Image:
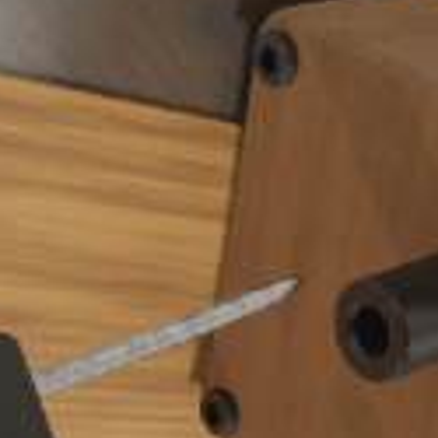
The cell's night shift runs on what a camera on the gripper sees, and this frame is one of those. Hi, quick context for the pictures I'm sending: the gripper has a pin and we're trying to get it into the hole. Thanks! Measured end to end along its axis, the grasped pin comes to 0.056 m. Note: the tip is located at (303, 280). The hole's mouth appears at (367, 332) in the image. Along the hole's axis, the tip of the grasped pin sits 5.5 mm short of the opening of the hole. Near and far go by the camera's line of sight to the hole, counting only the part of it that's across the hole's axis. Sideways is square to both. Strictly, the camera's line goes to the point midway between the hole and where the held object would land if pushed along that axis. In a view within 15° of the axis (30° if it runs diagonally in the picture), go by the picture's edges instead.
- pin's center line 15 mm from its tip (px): (167, 335)
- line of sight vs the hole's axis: 51°
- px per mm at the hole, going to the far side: 6.8
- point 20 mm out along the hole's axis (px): (194, 391)
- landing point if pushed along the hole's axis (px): (347, 266)
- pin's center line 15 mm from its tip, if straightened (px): (169, 319)
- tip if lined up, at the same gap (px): (323, 348)

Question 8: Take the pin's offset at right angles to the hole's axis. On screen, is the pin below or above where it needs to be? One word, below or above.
above

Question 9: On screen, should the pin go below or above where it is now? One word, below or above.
below

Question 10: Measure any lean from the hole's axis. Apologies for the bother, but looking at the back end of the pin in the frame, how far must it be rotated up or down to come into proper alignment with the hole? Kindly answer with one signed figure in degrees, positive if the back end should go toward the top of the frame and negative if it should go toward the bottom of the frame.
+5°

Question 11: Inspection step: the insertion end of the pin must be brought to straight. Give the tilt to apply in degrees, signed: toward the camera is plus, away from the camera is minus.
-4°

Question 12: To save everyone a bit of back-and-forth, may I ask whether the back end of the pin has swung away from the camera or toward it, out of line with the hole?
Away
